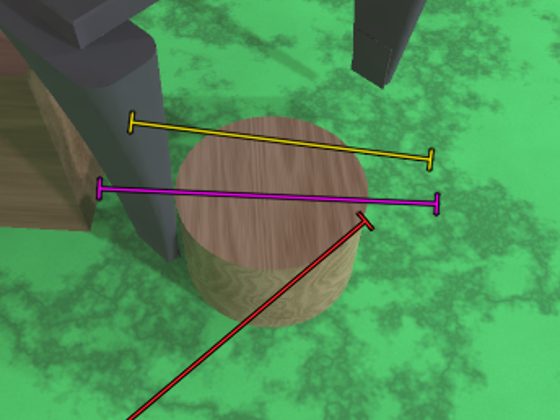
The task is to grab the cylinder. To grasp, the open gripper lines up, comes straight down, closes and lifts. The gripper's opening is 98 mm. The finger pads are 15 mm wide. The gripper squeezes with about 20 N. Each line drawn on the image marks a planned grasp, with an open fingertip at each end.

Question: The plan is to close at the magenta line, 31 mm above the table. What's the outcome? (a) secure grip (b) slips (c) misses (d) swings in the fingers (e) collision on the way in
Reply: a
